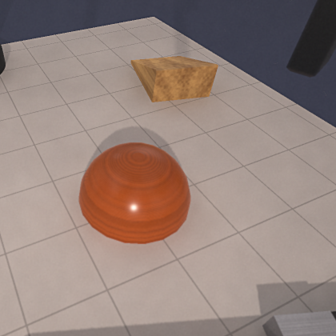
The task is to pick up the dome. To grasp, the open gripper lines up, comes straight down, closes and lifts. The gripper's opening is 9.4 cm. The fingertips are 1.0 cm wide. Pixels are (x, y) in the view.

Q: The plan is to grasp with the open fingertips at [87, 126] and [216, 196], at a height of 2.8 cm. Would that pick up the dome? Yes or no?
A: No
